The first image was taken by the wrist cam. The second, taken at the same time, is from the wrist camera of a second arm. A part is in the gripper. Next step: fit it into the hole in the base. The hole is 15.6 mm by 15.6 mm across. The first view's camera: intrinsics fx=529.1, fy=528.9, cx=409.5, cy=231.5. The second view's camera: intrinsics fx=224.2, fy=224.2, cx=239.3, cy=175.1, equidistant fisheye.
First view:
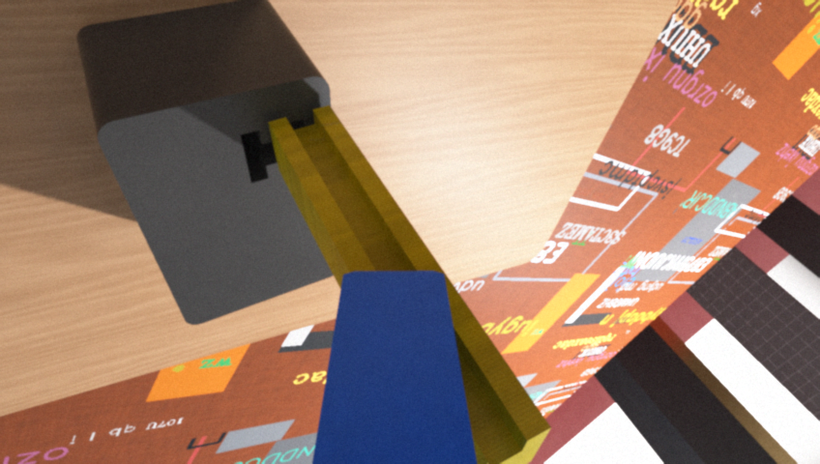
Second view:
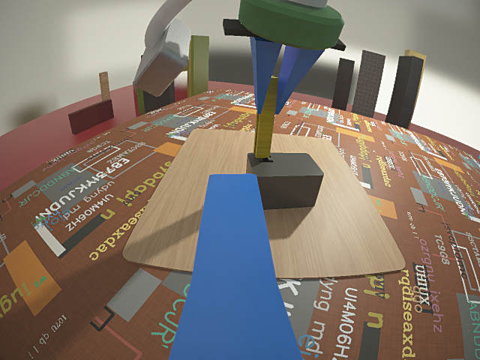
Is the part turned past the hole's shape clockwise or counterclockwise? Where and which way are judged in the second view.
counterclockwise

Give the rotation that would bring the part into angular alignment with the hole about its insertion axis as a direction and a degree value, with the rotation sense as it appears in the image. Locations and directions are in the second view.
clockwise 2 deg

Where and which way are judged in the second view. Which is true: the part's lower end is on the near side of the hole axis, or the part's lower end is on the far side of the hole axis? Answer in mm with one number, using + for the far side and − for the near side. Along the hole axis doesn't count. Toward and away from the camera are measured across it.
6

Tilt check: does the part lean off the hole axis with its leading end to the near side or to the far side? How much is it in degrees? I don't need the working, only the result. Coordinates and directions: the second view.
0°
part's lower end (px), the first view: (303, 138)
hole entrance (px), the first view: (276, 151)
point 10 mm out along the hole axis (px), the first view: (289, 176)
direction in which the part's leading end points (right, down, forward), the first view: [-0.46, -0.68, 0.57]
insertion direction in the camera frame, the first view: [-0.46, -0.68, 0.57]
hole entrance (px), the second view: (265, 158)
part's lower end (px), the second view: (261, 154)
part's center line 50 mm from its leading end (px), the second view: (265, 112)
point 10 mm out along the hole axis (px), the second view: (266, 150)
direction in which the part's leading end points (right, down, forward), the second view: [-0.05, 0.84, 0.54]
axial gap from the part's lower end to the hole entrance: 2 mm
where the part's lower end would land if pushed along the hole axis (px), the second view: (261, 156)
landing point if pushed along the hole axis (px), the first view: (300, 134)

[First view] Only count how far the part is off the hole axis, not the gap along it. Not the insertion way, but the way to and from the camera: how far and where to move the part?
1 mm farther from the camera

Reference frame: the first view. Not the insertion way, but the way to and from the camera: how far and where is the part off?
1 mm too close to the camera
